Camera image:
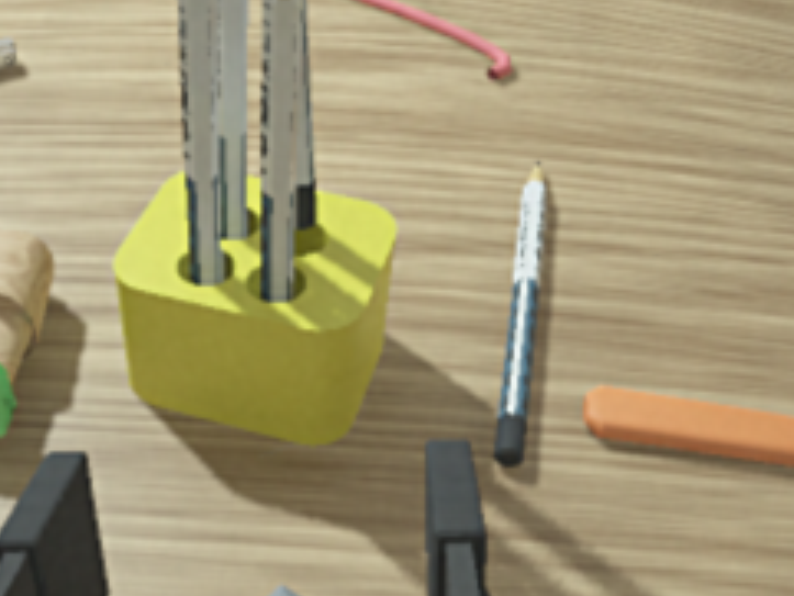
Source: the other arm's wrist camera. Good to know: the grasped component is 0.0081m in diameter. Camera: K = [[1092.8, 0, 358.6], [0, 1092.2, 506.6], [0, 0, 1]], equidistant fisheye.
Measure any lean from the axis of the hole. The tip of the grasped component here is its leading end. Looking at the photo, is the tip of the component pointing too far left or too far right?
It's pointing too far right.
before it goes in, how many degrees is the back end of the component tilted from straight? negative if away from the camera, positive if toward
-7°
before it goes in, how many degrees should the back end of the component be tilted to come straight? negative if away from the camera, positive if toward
+7°
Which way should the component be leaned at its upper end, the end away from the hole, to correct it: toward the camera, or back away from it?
Toward the camera
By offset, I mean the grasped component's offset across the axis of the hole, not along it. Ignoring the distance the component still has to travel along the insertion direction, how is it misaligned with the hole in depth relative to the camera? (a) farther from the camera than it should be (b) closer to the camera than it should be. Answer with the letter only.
a
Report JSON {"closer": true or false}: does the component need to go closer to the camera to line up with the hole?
{"closer": true}
